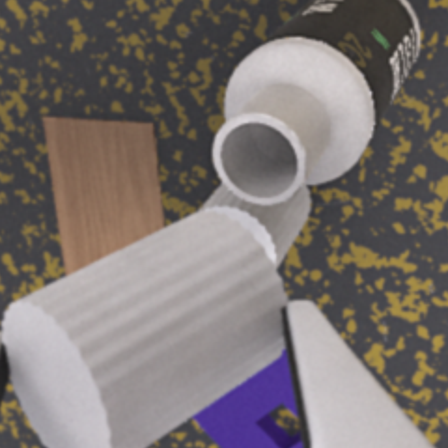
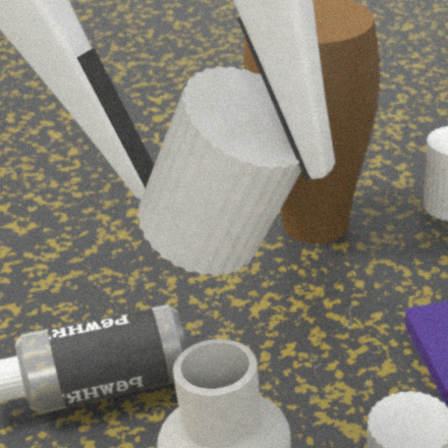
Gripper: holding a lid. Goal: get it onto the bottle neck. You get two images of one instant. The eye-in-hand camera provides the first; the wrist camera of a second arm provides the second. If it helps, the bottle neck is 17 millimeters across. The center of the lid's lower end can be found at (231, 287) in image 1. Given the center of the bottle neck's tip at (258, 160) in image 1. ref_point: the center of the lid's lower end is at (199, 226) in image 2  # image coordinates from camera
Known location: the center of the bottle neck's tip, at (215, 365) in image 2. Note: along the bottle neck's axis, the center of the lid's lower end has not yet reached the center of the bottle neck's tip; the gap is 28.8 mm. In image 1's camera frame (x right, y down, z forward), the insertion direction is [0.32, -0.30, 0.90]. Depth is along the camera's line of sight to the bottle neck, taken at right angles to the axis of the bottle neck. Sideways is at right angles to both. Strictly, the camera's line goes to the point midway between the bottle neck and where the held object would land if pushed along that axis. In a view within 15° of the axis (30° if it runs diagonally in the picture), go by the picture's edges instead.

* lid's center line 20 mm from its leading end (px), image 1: (119, 352)
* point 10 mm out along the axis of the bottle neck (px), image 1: (238, 184)
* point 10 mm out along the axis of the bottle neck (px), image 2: (210, 328)
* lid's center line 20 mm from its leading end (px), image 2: (232, 156)
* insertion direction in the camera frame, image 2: [-0.06, 0.76, 0.65]
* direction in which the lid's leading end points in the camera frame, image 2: [-0.47, 0.55, 0.69]
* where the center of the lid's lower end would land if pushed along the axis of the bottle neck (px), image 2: (213, 337)
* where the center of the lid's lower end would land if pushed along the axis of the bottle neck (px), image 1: (289, 200)
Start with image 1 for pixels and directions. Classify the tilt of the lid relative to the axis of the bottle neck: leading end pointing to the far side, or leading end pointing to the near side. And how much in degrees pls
17° to the near side
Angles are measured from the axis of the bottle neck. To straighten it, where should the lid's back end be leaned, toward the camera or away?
It should be leaned toward the camera.
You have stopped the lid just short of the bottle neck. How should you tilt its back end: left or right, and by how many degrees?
Right, 21°
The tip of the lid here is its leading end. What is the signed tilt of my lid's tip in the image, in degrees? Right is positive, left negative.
21°
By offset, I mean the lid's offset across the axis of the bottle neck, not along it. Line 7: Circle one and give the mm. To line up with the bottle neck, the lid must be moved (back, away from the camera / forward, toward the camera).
Forward, toward the camera, 2.7 mm
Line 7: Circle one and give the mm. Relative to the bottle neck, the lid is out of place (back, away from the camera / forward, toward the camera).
Back, away from the camera, 2.7 mm
